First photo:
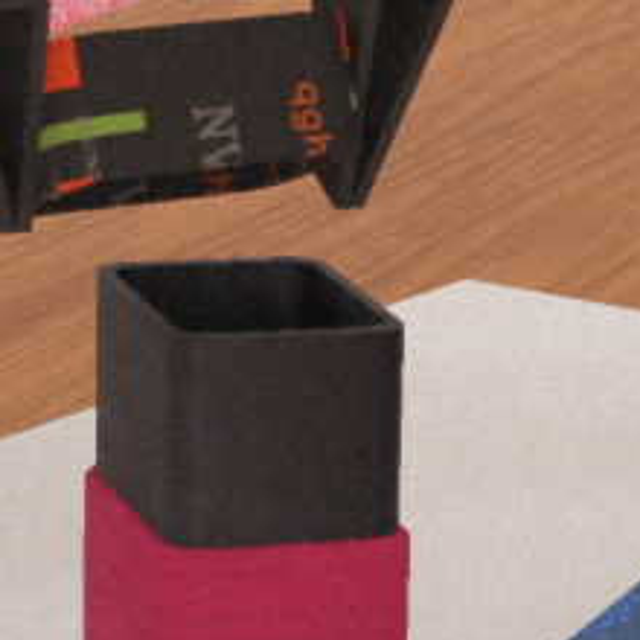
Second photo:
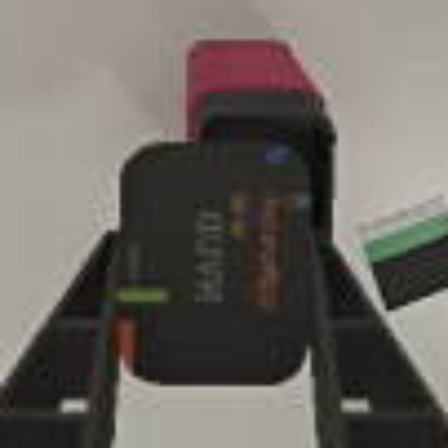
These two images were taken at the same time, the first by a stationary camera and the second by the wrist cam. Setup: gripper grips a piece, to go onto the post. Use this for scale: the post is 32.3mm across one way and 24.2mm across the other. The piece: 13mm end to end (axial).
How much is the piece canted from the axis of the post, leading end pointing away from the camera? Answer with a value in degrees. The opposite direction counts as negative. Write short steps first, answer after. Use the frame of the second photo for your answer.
If it were straight, the piece would be seen about 21° from end-on
It's seen about 3° from end-on
Its back end leans 21 - 3 = 18° nearer to the camera, so its leading end points further from the camera
Answer: 18
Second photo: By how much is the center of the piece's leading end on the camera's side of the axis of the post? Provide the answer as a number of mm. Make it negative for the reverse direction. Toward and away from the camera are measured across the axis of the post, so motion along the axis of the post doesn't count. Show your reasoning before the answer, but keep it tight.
The second photo: leading end at [217, 261], post at [266, 204]
The first photo: leading end at [177, 186], post at [248, 295]
Let g be the gap along the axis, d the offset away from the second photo's camera, and s the offset to the right in the second photo
s ≈ -10.1 mm
In the second photo it looks 7.1 mm out along the axis: 0.31 g + 0.95 d + 0.08 s = 7.1
In the first photo it looks 10.4 mm out along the axis: 0.97 g - 0.21 d + 0.11 s = 10.4
Solving: g = 12.8 mm, d = 4.2 mm
Answer: -4.2
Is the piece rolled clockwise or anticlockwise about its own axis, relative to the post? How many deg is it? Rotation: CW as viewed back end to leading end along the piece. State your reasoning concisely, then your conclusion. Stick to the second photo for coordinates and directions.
Across its leading end, its midline runs from [216, 373] to [218, 149]
Matched to the post, that would run from [216, 373] to [218, 149]
So it's rolled about 0°
Answer: 0°
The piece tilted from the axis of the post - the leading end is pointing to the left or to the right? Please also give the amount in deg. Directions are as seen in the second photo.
Right, 1°
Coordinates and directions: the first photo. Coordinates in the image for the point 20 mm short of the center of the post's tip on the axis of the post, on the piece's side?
[251, 98]
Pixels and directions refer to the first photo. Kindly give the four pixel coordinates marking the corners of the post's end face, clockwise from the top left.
[88, 263], [315, 255], [414, 329], [174, 340]
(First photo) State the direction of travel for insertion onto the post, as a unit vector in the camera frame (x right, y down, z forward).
[-0.07, 0.94, 0.32]
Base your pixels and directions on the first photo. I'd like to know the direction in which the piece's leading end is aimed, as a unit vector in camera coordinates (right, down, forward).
[0.15, 0.99, 0.07]
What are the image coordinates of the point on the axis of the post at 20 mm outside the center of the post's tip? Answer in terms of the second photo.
[276, 241]
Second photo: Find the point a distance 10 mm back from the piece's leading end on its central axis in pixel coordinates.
[214, 264]
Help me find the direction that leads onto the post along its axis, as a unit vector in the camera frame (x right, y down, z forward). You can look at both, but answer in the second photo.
[-0.04, -0.28, 0.96]
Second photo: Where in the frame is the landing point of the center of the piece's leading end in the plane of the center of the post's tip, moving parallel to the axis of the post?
[214, 236]
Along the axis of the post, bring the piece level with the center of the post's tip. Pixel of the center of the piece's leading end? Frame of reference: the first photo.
[175, 314]
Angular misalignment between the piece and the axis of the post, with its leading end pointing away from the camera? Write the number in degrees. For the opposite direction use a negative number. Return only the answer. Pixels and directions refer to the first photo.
-16
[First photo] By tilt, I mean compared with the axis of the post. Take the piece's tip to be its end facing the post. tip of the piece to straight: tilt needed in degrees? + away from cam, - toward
+16°
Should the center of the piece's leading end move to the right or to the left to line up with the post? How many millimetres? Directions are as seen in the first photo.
Right, 7.1 mm
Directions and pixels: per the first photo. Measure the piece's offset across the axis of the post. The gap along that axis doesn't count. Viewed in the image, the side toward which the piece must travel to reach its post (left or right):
Right
